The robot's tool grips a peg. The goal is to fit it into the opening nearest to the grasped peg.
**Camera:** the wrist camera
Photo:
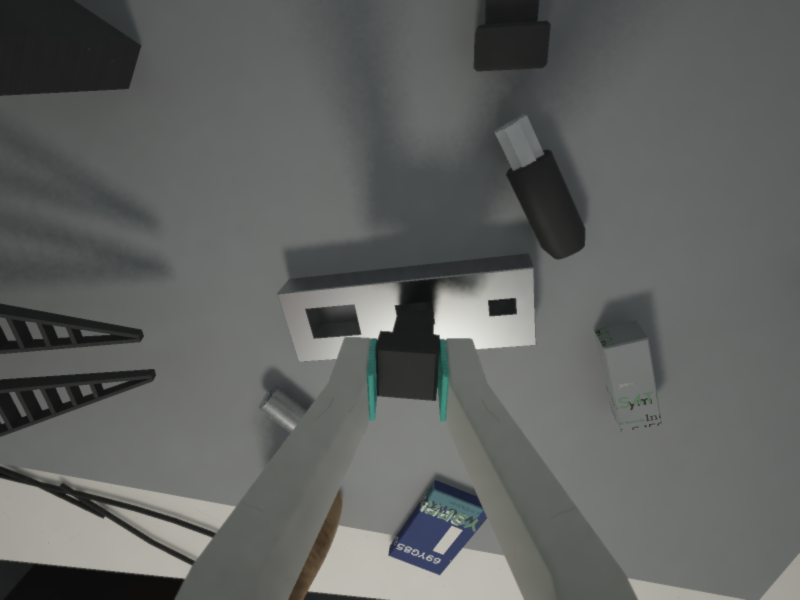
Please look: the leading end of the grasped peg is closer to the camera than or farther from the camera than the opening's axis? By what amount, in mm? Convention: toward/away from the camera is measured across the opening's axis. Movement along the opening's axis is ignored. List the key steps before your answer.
Tip at (416, 321), opening at (415, 314)
Gap along the axis ≈ 0.2 mm
Pushed straight in, it lands at (416, 321)
Its miss has a component of 5.8 px farther from the camera
Scale that way ≈ 2.09 px/mm
Offset = 5.8 / 2.09 = 2.8 mm
So: farther, 2.8 mm
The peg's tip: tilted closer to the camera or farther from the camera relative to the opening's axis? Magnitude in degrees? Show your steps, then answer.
Tip at (416, 321)
30 mm back along its center line: (408, 361)
If it were straight, that would be at (408, 361)
The difference has a component of 0.1 px closer to the camera
At about 2.29 px/mm, that's 0.1 / 2.29 = 0.0 mm
Its back end leans asin(0.0 / 30) = 0° that way
So: 0°
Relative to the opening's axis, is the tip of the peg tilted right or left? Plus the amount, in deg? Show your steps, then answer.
Tip at (416, 321)
30 mm back along its center line: (408, 361)
If it were straight, that would be at (408, 361)
The difference has a component of 0.2 px left
At about 2.78 px/mm, that's 0.2 / 2.78 = 0.1 mm
Its back end leans asin(0.1 / 30) = 0° that way
So: 0°
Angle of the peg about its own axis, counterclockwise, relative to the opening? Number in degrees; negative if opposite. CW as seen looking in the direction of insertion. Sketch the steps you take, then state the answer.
Across its tip, its midline runs from (400, 320) to (432, 322)
Matched to the opening, that would run from (400, 322) to (431, 319)
So it's rolled about 9° clockwise
So: -9
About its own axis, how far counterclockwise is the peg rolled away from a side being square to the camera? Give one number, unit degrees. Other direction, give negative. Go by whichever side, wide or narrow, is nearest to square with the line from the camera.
8
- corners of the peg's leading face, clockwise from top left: (400, 311), (432, 313), (431, 330), (400, 328)
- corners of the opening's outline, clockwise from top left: (394, 305), (432, 301), (435, 324), (398, 327)
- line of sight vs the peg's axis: 30°
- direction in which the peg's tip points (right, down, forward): [0.12, -0.46, 0.88]
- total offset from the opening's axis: 3.0 mm
